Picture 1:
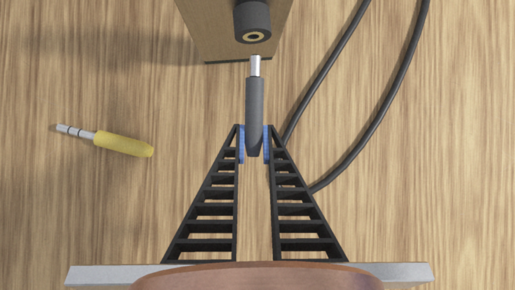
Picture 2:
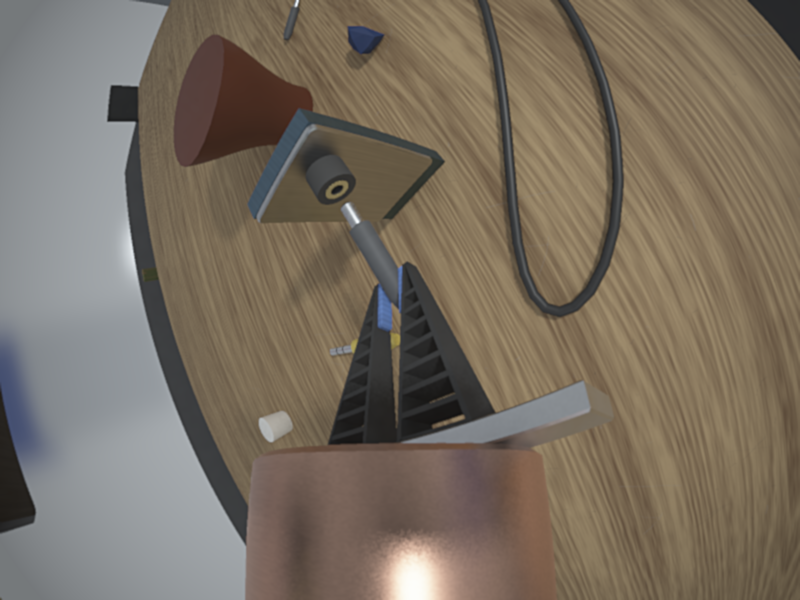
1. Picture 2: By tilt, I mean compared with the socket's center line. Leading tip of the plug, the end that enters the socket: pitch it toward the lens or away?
Away

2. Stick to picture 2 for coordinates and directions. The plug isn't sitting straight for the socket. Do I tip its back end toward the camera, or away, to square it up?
Toward

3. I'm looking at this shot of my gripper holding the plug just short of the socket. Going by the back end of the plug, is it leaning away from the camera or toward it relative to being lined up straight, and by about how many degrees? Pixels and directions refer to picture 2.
Away from the camera, 8°
